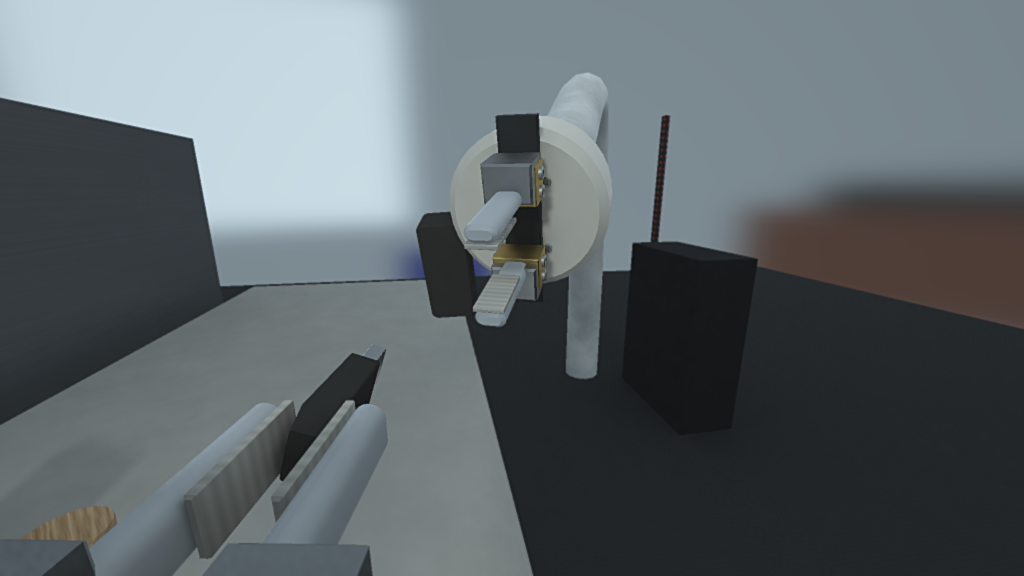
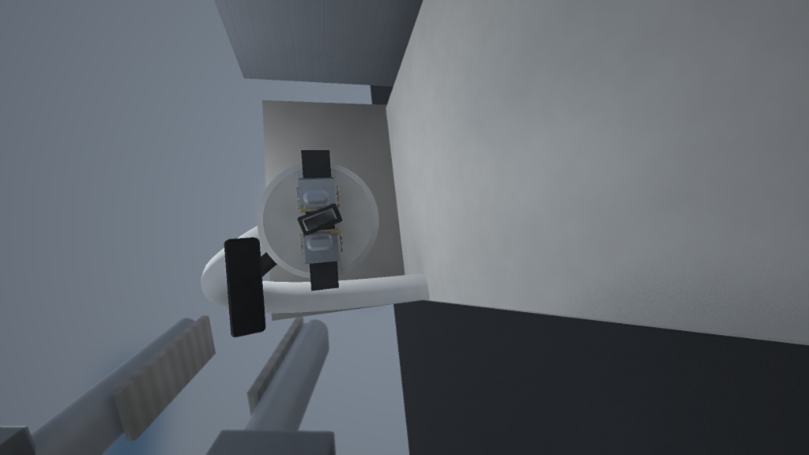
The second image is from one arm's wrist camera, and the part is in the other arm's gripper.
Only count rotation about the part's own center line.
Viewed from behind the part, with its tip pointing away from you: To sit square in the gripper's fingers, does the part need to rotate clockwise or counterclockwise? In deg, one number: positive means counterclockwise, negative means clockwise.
19
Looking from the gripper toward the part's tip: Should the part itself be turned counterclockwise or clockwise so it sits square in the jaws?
Counterclockwise
